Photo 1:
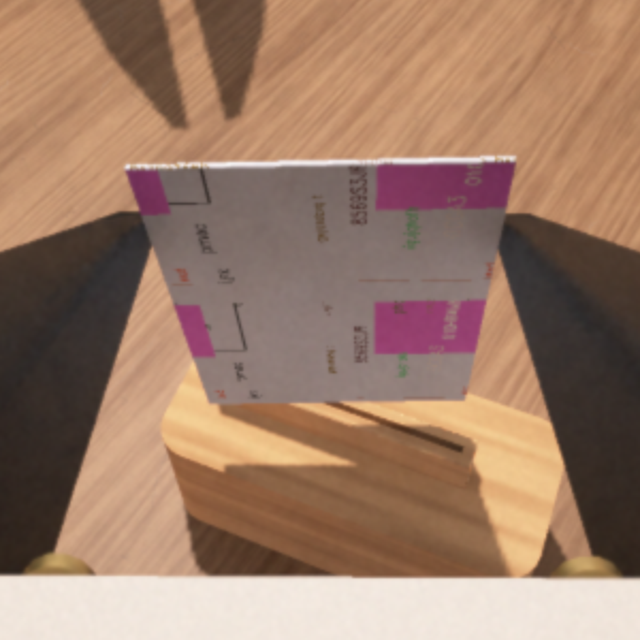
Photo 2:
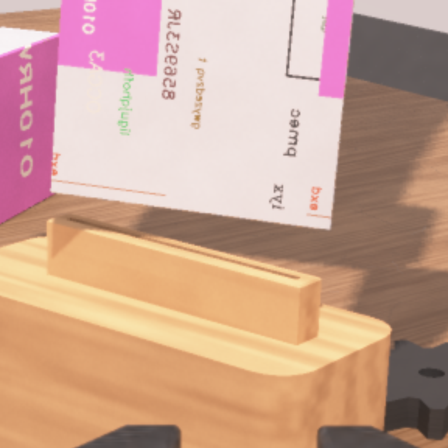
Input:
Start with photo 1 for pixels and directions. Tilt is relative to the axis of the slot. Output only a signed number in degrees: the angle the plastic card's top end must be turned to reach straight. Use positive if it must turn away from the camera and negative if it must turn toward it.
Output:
5

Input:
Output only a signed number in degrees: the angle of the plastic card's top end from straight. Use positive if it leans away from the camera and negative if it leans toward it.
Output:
-5

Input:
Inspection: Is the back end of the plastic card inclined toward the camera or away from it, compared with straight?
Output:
The back end is inclined 5° toward the camera.

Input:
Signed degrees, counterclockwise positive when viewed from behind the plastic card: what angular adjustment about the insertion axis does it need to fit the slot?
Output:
-22

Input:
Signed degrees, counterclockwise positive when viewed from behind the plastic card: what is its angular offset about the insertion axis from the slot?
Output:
+22

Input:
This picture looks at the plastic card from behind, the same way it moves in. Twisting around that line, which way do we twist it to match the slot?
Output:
Clockwise.

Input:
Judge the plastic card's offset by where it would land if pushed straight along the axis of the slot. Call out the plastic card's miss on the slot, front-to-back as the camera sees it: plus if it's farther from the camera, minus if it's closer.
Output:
-2.0 mm

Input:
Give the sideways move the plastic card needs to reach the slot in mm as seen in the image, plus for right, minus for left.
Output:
+1.1 mm

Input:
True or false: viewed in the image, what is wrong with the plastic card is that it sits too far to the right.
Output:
False

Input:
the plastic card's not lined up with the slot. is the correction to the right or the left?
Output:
to the right
